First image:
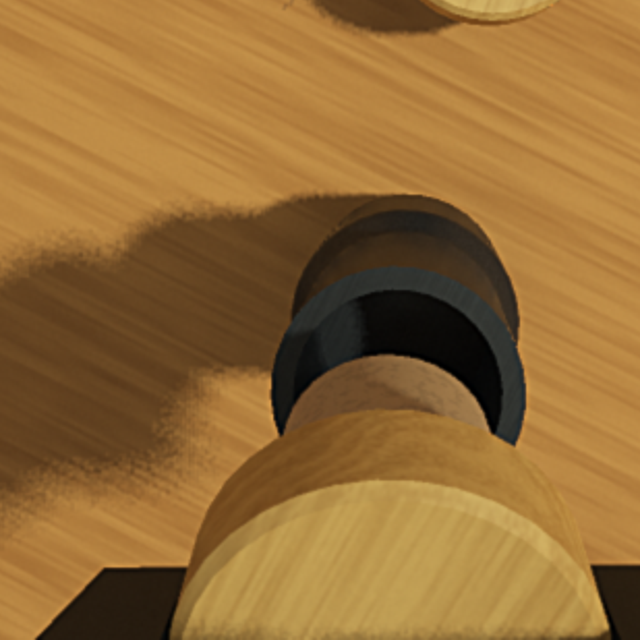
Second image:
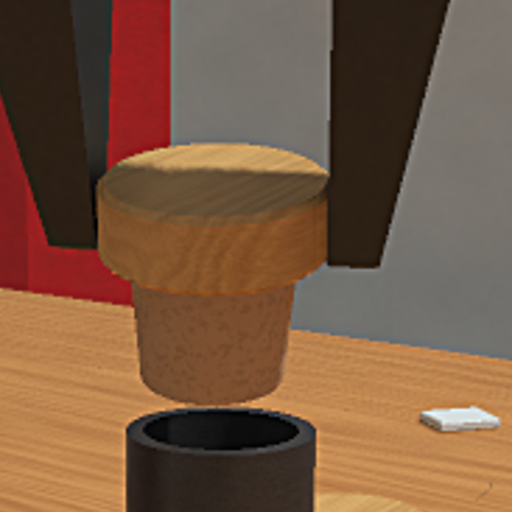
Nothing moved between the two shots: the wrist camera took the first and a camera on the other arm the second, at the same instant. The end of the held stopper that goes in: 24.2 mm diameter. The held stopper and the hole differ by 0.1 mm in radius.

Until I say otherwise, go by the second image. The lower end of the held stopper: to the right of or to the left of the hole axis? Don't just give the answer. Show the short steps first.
Leading end at [212, 372], hole at [220, 429]
Gap along the axis ≈ 9.7 mm
Pushed straight in, it lands at [211, 434]
Its miss has a component of 9.0 px to the left
Scale that way ≈ 6.42 px/mm
Offset = 9.0 / 6.42 = 1.4 mm
Final answer: left

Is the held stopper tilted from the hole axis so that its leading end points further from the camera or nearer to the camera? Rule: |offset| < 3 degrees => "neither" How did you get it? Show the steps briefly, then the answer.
If it were straight, the held stopper would be seen about 77° from end-on
It's seen about 64° from end-on
Its tail end leans 77 - 64 = 13° nearer to the camera, so its leading end points further from the camera
Final answer: further

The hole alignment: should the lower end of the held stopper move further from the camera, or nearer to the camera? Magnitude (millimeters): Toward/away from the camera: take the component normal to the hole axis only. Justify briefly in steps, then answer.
The second image: leading end at [212, 372], hole at [220, 429]
The first image: leading end at [387, 449], hole at [397, 393]
Let g be the gap along the axis, d the offset away from the second image's camera, and s the offset to the right in the second image
s ≈ -1.4 mm
In the second image it looks 8.7 mm out along the axis: 0.97 g + 0.26 d = 8.7
In the first image it looks 5.8 mm out along the axis: 0.28 g - 0.92 d - 0.27 s = 5.8
Solving: g = 9.8 mm, d = -2.9 mm
Final answer: 2.9 mm further
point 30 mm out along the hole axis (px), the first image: [387, 496]
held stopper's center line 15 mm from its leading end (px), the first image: [388, 542]
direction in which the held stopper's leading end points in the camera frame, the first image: [0.01, -0.26, 0.97]
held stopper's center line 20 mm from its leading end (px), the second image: [213, 250]
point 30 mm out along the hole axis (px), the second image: [222, 238]
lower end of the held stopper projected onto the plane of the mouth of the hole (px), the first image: [390, 420]

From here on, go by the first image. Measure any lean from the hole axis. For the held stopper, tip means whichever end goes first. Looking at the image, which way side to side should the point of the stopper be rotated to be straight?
Right

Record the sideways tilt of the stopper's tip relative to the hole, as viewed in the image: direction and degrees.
Left, 4°
